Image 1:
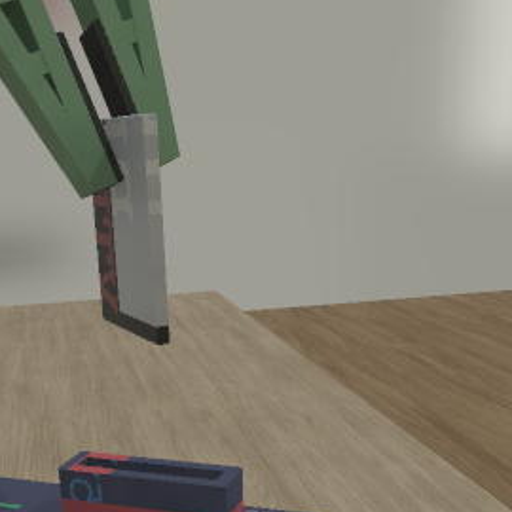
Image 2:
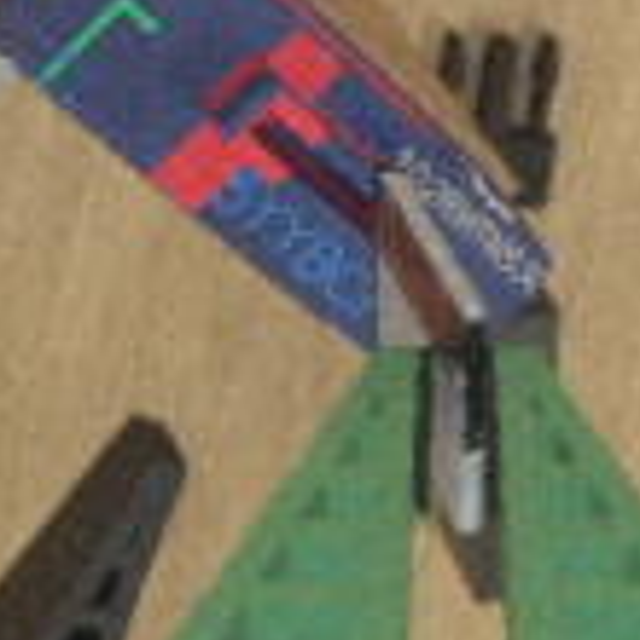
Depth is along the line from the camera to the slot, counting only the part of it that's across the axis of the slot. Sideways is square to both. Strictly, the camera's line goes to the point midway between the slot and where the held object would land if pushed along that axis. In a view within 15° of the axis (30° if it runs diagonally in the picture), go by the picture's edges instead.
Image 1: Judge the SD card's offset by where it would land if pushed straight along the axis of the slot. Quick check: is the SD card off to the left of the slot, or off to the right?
It's off to the left.

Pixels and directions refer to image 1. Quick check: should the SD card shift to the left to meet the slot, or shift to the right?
It should shift to the right.

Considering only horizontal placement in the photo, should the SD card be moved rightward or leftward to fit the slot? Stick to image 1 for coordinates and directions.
It should be moved rightward.

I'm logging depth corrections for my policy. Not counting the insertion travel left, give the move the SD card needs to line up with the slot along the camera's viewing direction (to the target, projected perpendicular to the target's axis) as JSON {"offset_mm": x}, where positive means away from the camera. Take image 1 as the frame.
{"offset_mm": -2.1}
